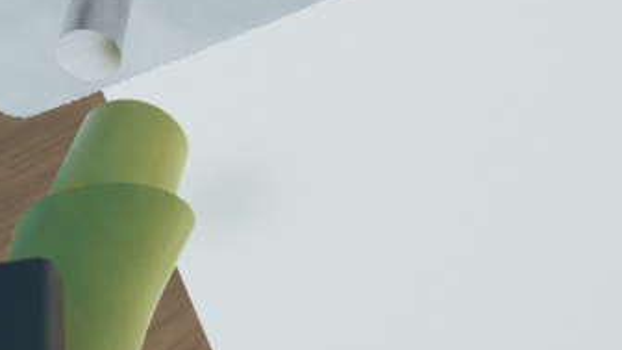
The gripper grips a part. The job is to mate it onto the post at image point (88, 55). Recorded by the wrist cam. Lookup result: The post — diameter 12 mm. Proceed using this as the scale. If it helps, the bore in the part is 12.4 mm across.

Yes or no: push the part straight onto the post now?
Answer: No. Swing the part's rear end 9° right and 6° away from the camera, pivoting on its leading end. Shift the part 10.9 mm left and 6.1 mm toward the camera. Then guide it straight on.
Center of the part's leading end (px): (134, 143)
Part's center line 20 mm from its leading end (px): (102, 224)
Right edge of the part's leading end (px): (187, 158)
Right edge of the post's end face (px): (120, 61)
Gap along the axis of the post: 13.2 mm
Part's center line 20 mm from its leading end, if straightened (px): (119, 237)
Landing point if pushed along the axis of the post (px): (142, 91)
